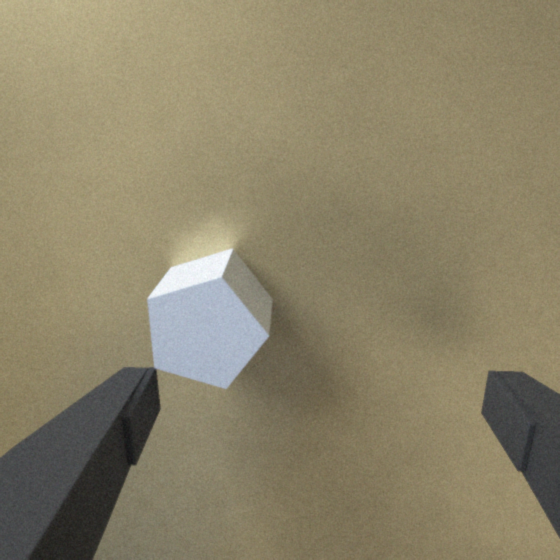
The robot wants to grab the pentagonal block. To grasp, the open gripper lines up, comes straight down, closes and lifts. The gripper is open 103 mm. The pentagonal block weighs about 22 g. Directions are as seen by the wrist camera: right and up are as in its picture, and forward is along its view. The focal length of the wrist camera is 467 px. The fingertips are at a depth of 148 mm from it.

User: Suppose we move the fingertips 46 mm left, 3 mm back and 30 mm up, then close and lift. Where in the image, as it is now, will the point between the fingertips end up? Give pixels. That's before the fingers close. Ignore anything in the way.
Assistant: [171, 296]

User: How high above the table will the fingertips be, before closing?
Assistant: 17 mm

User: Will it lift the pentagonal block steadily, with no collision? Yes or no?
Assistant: Yes

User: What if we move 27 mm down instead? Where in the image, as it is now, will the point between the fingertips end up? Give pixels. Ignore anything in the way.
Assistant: [320, 474]

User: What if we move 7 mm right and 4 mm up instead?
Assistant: [341, 375]

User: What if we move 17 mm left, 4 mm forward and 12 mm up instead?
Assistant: [265, 350]

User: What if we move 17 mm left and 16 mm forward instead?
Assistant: [268, 378]
